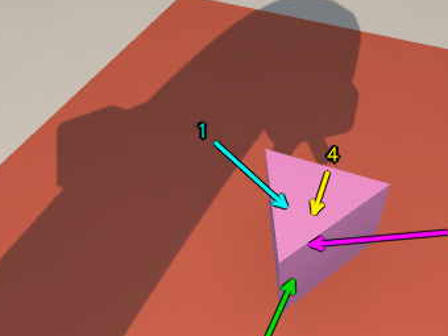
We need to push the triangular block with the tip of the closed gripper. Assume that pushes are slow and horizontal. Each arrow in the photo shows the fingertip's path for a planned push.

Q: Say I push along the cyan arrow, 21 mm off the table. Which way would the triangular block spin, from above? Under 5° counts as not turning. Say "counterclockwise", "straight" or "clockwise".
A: clockwise
